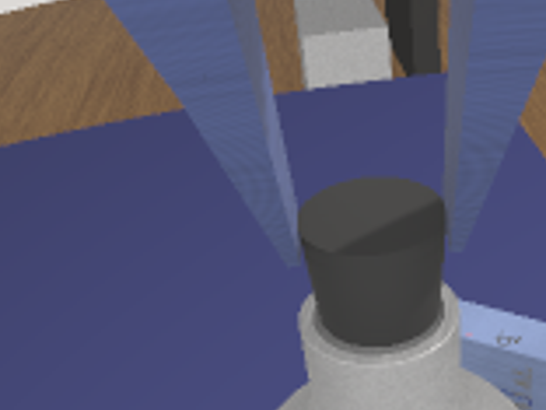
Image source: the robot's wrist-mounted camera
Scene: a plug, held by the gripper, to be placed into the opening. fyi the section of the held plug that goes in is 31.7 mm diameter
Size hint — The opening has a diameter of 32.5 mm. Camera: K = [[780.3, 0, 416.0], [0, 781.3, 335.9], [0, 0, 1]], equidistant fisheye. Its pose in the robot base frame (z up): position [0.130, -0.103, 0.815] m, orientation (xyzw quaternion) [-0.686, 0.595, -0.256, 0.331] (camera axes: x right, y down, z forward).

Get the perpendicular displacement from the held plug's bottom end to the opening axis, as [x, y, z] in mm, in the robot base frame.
[-0.1, 0.3, 0.0]
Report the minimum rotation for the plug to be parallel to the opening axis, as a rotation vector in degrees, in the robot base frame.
[0, 0, 0]
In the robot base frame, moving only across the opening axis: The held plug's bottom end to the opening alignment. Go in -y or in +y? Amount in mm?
0.3 mm +y
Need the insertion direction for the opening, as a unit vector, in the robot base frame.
[0.00, 0.00, -1.00]
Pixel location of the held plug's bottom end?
(379, 307)
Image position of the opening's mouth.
(378, 310)
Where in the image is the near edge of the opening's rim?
(382, 354)
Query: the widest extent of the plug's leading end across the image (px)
121
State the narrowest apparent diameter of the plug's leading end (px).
75
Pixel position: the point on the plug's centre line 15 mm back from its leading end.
(375, 256)
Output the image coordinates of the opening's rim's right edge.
(444, 304)
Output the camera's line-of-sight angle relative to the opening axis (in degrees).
52
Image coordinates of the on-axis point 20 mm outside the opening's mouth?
(372, 242)
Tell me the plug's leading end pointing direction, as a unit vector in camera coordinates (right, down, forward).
[0.04, 0.76, 0.65]
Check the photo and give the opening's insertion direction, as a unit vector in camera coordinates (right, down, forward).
[0.04, 0.76, 0.65]
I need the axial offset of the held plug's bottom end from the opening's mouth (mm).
1.1
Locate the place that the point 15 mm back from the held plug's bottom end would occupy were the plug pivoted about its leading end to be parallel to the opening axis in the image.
(375, 256)
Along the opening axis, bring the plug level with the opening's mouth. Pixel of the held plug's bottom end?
(380, 310)
